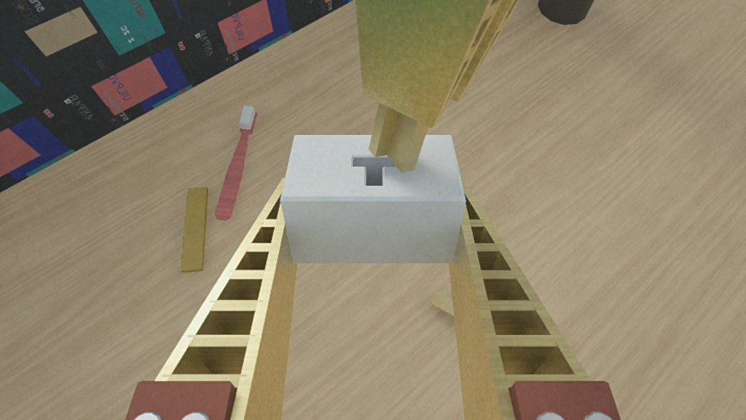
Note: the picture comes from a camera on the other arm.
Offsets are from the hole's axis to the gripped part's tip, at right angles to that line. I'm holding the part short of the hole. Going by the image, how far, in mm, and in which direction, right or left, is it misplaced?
5.7 mm, right
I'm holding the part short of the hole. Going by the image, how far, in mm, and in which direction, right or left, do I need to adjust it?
5.7 mm, left
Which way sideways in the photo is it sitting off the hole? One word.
right
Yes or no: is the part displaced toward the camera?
No
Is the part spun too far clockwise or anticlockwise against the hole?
anticlockwise
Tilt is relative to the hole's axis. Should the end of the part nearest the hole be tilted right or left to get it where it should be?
right
